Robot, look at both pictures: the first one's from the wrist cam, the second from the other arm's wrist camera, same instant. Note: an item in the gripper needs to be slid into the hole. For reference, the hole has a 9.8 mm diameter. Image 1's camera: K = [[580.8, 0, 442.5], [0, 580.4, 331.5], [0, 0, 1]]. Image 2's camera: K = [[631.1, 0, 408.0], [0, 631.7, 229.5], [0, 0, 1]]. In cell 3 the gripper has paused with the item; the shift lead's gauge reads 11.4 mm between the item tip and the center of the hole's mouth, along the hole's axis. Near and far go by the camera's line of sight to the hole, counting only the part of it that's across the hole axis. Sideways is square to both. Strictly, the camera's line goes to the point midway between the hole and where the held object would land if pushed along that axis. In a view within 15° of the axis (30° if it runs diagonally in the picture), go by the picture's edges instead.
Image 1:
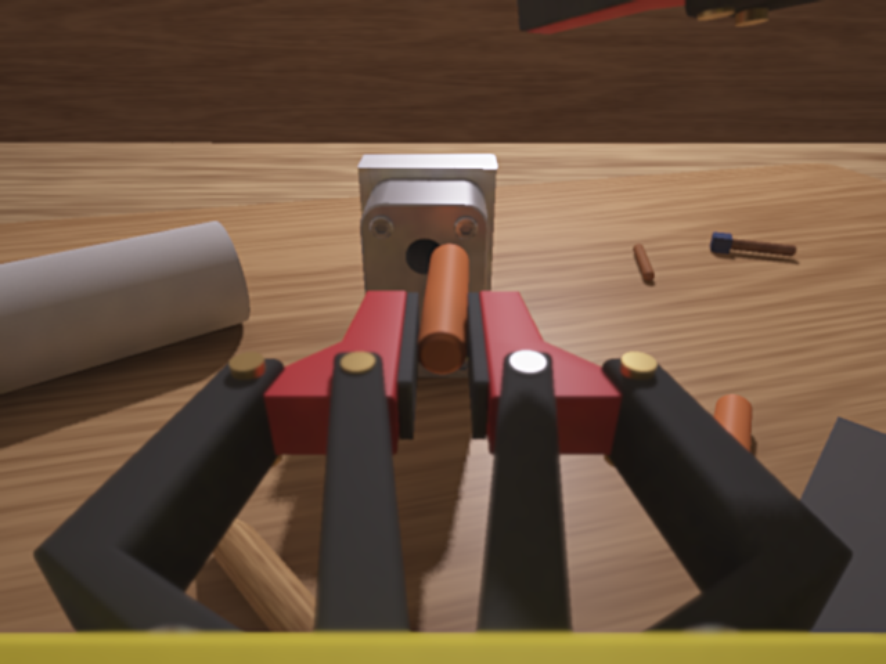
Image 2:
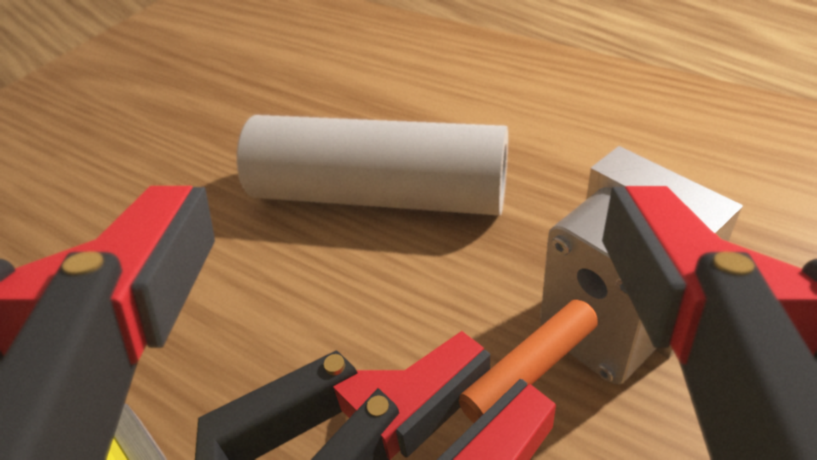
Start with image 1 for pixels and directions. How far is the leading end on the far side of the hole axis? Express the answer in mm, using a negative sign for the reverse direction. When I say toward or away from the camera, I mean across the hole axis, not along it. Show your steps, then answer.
Image 1: leading end at (449, 260), hole at (425, 256)
Image 2: leading end at (585, 312), hole at (591, 283)
Let g be the gap along the axis, d the offset away from image 1's camera, and s the offset to the right in image 1
s ≈ 5.9 mm
In image 1 it looks 0.1 mm out along the axis: 0.4 g + 0.91 d - 0.05 s = 0.1
In image 2 it looks 5.9 mm out along the axis: 0.82 g + 0.54 d - 0.18 s = 5.9
Solving: g = 11.5 mm, d = -4.6 mm
Answer: -4.6

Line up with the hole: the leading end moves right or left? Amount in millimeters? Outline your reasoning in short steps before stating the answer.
Leading end at (449, 260), hole at (425, 256)
Gap along the axis ≈ 11.4 mm
Pushed straight in, it lands at (450, 241)
Its miss has a component of 23.9 px right
Scale that way ≈ 4.09 px/mm
Offset = 23.9 / 4.09 = 5.8 mm
Answer: left, 5.8 mm

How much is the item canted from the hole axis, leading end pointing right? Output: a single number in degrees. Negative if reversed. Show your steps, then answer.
Leading end at (449, 260)
30 mm back along its center line: (443, 326)
If it were straight, that would be at (448, 327)
The difference has a component of 4.5 px left
At about 5.51 px/mm, that's 4.5 / 5.51 = 0.8 mm
Its tail end leans asin(0.8 / 30) = 2° that way, so its leading end points right
Answer: 2
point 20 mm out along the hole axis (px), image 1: (420, 293)
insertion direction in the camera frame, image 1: [0.02, -0.51, 0.86]
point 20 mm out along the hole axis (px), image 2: (542, 328)
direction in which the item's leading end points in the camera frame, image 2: [0.76, -0.50, 0.41]
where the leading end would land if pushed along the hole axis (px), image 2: (613, 286)

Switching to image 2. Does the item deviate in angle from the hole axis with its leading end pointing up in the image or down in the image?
down

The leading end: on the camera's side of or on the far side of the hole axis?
camera's side

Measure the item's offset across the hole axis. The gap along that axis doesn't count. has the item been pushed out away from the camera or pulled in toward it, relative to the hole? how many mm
pulled in toward the camera, 6.2 mm
